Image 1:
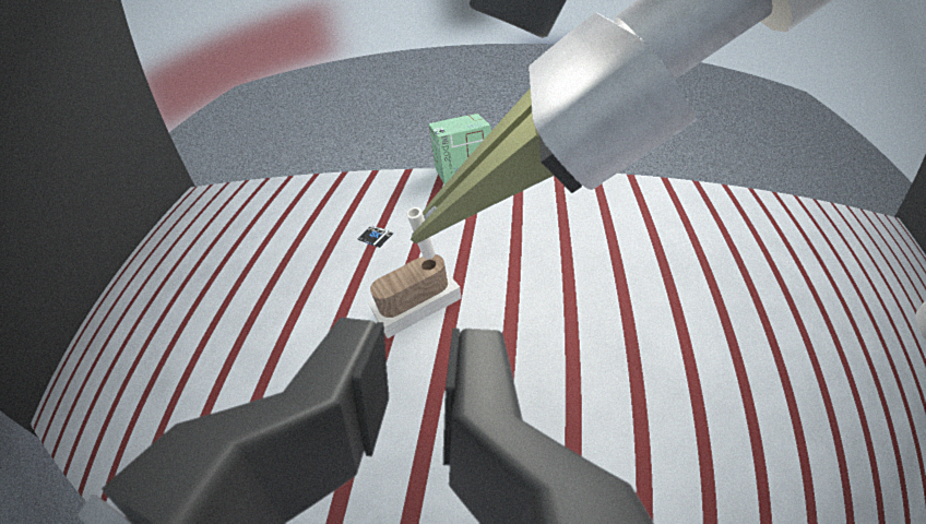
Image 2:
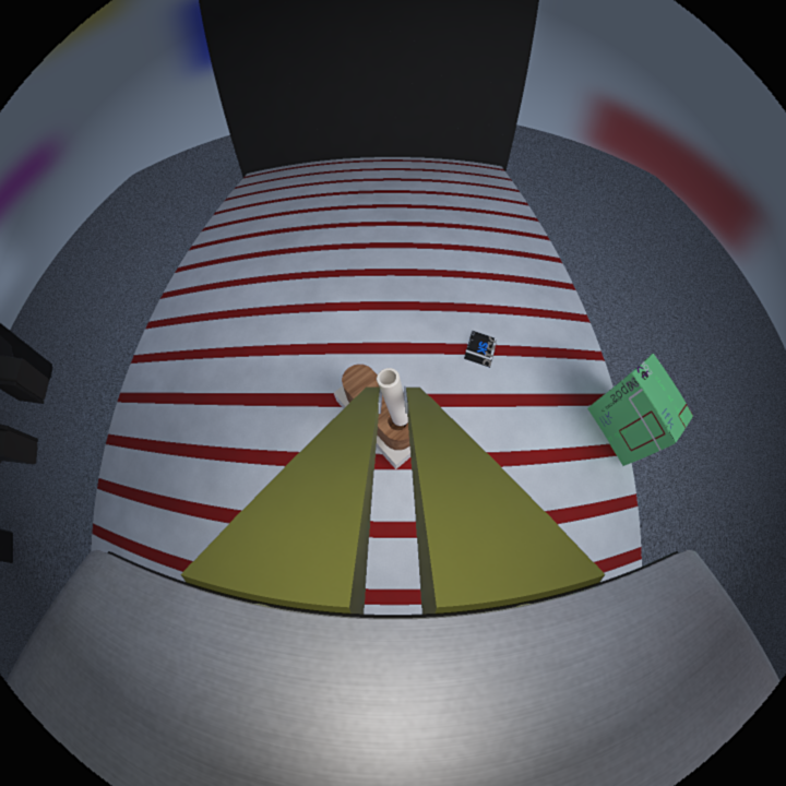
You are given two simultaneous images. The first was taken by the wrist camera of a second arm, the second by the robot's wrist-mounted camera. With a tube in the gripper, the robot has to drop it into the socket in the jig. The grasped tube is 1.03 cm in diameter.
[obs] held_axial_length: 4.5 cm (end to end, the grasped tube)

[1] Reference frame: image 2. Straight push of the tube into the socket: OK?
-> Not yet. Tilt the tube's upper end 9° right, pivoting on its leading end. Shift the tube 0.18 cm left and 0.14 cm away from the camera. Then push it straight in.
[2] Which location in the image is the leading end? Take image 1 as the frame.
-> x=428, y=253
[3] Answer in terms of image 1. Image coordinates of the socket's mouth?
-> x=428, y=264
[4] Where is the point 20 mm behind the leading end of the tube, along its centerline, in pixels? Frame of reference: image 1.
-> x=422, y=236
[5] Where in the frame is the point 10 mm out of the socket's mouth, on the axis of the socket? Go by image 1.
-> x=426, y=255
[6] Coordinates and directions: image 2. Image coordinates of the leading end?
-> x=400, y=417
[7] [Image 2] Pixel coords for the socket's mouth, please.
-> x=397, y=421
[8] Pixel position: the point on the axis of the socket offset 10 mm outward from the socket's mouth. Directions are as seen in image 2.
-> x=397, y=415
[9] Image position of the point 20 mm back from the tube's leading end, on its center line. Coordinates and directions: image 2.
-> x=395, y=402
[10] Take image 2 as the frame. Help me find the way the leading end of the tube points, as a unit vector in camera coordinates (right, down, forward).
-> [0.15, 0.46, 0.87]
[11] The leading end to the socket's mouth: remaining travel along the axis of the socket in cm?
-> 1.02 cm
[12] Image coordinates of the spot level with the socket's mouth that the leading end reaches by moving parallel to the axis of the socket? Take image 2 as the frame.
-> x=400, y=423
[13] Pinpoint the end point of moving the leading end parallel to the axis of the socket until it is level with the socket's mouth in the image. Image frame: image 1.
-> x=430, y=263
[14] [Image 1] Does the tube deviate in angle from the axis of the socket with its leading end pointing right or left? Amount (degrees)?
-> 5° right
